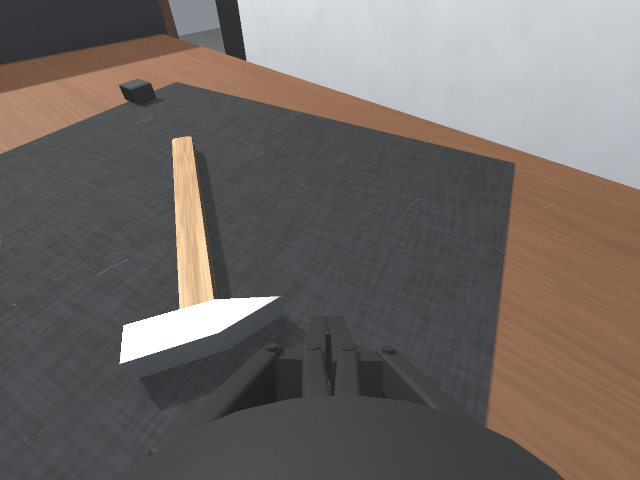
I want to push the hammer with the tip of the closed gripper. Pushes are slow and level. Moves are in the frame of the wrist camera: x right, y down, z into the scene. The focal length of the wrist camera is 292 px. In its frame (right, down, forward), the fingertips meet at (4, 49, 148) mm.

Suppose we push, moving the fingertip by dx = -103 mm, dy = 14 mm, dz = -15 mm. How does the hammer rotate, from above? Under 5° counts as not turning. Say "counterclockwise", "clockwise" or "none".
none

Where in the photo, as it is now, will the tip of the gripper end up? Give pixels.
(102, 376)
